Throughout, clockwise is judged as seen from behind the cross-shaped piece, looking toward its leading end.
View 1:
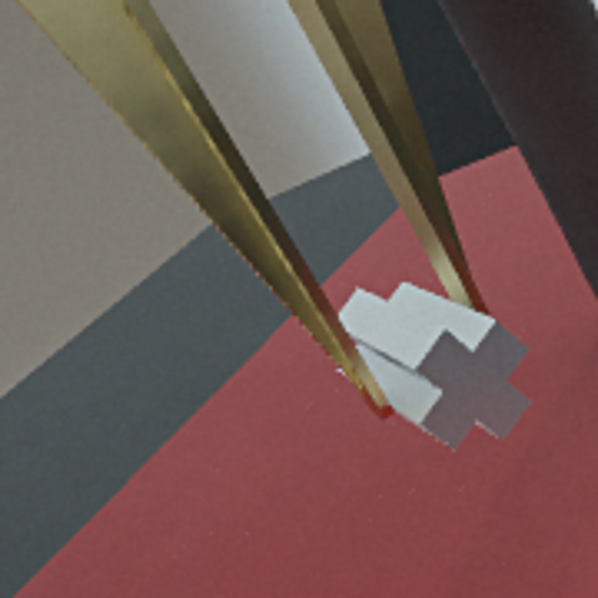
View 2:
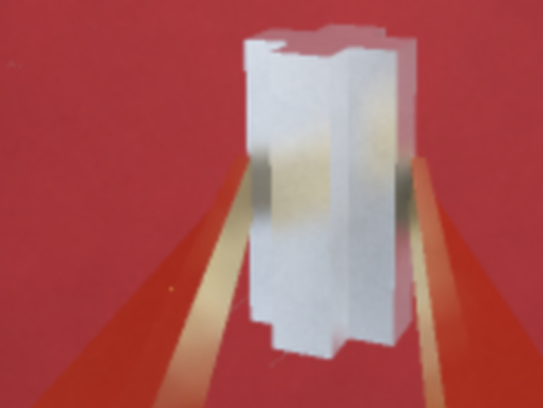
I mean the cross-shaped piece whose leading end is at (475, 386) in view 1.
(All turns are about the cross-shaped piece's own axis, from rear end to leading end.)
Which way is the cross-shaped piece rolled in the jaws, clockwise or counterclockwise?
clockwise
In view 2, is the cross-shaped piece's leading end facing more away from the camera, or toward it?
away
